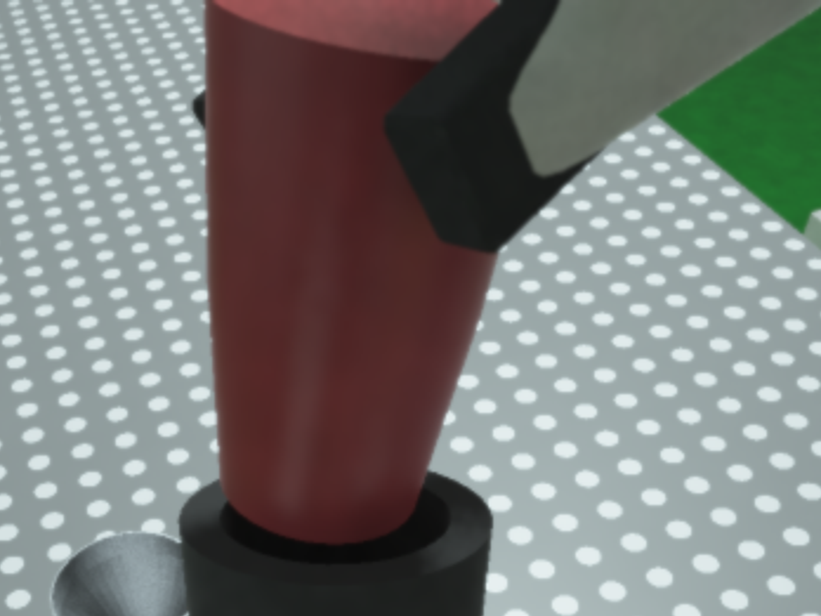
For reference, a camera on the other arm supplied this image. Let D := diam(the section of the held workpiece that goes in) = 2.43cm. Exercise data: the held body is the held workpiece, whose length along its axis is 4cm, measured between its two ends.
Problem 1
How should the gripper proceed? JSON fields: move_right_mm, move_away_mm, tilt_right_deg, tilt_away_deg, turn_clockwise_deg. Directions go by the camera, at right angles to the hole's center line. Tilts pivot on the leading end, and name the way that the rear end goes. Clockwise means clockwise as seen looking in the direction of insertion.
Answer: {"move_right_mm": 1.7, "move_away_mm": 1.1, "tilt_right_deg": -7, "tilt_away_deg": 12, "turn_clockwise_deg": 0}
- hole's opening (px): (335, 513)
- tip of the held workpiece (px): (319, 482)
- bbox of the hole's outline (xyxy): [219, 471, 450, 564]
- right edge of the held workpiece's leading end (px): (416, 492)
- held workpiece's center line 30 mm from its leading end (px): (362, 162)
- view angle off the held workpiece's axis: 57°
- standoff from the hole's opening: 3.9 mm
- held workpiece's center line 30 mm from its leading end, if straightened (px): (317, 143)
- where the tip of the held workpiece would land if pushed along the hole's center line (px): (319, 517)
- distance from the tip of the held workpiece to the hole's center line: 2.0 mm
